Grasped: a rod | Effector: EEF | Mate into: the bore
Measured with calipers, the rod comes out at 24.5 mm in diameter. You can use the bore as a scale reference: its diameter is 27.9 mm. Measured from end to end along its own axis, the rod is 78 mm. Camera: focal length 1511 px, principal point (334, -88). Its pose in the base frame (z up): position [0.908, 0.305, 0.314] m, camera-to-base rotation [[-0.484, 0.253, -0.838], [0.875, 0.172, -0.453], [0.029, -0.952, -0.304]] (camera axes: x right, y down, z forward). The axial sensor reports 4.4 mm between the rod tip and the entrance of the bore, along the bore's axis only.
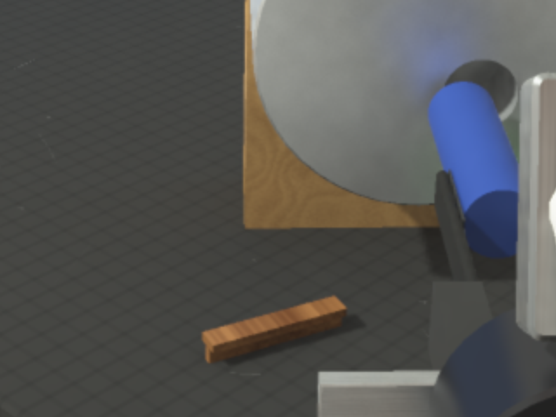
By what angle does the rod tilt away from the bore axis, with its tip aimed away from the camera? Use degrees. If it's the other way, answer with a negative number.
-1

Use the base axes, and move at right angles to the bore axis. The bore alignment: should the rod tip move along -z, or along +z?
+z

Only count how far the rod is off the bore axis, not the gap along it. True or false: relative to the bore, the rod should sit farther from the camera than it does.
False

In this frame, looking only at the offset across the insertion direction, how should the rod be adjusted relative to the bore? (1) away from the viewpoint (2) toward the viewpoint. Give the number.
2

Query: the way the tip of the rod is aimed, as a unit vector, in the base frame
[-0.83, -0.55, 0.02]

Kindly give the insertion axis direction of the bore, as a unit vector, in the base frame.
[-0.84, -0.54, 0.00]

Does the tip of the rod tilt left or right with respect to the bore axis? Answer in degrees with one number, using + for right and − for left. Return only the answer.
0

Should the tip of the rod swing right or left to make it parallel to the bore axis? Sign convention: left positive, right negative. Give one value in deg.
0

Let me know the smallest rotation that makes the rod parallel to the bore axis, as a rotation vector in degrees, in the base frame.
[1, -1, -1]

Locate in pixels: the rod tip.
(461, 112)

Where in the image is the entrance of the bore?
(480, 94)

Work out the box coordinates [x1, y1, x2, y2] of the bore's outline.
[442, 59, 518, 129]

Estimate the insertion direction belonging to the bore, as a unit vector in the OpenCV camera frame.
[-0.07, -0.31, 0.95]

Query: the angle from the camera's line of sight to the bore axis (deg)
26

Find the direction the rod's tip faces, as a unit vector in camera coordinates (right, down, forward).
[-0.08, -0.33, 0.94]

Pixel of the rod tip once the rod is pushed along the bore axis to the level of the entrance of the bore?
(459, 107)

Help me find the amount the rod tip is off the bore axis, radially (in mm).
8.9
